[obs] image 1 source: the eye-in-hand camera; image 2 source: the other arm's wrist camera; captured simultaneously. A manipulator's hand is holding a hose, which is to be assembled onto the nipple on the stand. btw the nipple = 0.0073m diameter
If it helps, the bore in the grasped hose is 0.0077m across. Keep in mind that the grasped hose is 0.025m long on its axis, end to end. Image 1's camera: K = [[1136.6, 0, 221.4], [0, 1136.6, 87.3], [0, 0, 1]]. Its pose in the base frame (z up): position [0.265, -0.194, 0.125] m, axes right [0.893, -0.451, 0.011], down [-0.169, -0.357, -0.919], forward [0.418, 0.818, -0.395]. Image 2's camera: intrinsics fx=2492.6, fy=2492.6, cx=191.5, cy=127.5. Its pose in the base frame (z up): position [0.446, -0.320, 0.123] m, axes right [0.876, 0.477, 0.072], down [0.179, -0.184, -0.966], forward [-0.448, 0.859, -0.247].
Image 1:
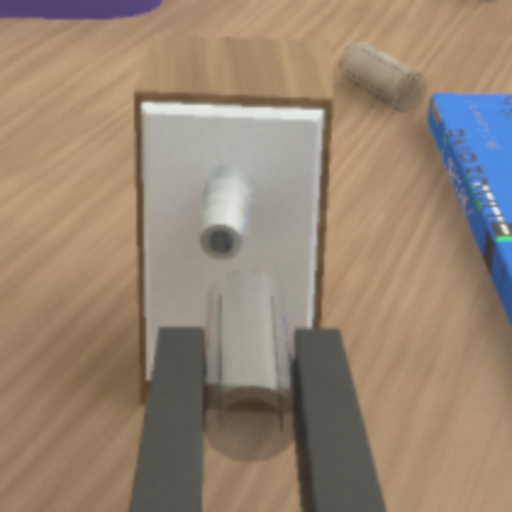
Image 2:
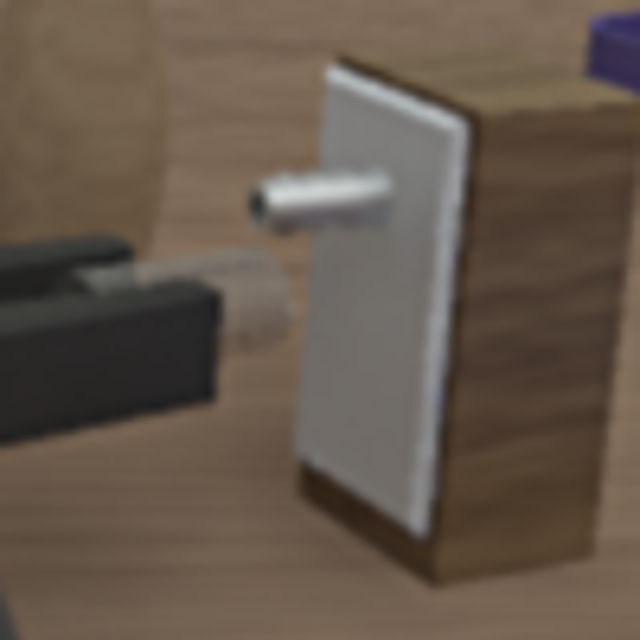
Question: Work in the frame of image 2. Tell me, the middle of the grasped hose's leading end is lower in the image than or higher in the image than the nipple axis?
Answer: lower

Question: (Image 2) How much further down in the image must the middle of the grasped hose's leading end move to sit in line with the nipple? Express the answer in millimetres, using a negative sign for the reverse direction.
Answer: -10.2

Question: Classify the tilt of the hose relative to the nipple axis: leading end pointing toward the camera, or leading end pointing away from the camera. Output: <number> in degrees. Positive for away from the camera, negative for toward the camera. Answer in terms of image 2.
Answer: 4.2
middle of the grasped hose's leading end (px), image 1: (245, 303)
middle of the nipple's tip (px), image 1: (221, 241)
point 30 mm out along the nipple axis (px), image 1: (201, 378)
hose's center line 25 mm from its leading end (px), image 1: (250, 422)
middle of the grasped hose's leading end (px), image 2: (264, 297)
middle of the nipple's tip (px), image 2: (258, 208)
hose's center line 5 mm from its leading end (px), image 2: (228, 302)
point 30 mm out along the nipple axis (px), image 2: (23, 230)
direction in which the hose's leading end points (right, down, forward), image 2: [0.82, -0.09, 0.57]
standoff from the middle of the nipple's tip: 0.6 mm
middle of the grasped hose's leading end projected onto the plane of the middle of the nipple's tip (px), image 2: (268, 296)
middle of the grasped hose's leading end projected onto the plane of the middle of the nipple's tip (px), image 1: (246, 301)
